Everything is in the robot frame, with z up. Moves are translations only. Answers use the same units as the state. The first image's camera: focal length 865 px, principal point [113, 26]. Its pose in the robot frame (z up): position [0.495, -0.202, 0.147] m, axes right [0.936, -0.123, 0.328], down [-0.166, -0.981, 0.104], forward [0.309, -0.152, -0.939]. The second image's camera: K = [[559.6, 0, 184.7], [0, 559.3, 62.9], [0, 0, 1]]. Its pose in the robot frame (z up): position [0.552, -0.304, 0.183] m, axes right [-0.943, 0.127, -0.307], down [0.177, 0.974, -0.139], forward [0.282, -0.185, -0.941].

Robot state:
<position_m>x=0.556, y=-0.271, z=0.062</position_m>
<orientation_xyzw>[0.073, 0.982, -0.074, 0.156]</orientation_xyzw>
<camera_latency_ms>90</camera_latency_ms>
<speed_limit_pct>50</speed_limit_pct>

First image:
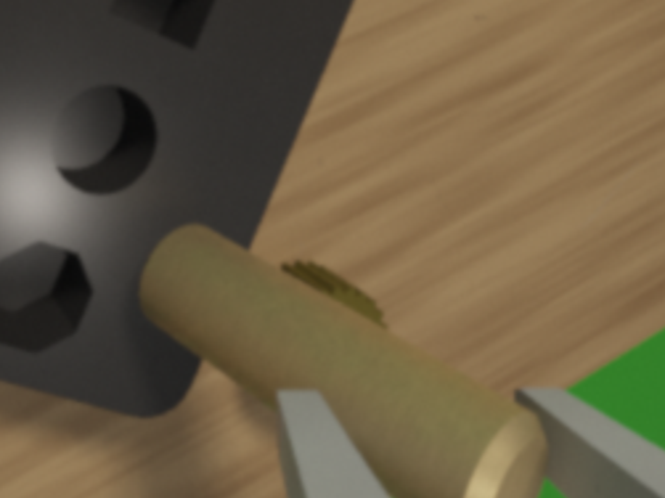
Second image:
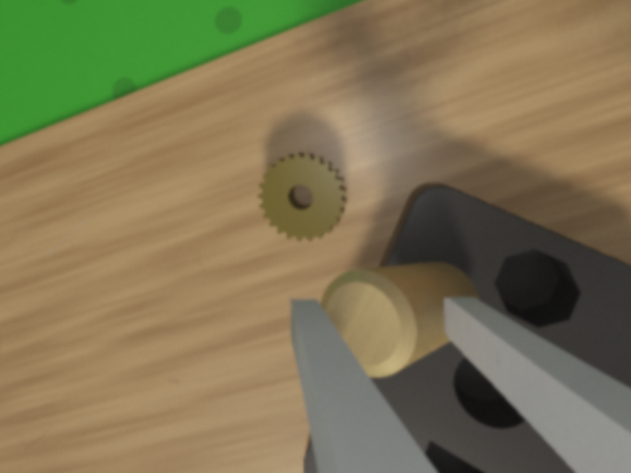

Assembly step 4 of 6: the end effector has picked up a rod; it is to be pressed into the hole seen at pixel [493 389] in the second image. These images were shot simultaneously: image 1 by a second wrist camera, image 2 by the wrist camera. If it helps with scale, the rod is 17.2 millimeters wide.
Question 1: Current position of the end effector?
x=0.556, y=-0.271, z=0.062

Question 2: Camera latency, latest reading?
90 ms

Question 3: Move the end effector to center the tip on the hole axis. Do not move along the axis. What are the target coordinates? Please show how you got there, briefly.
Now at x=0.556, y=-0.271, z=0.062
Move by x=-0.007, y=0.023, z=0.000
x: 0.556 - 0.007 = 0.549
y: -0.271 + 0.023 = -0.248
z: 0.062 + 0.000 = 0.062
Answer: x=0.549, y=-0.248, z=0.062
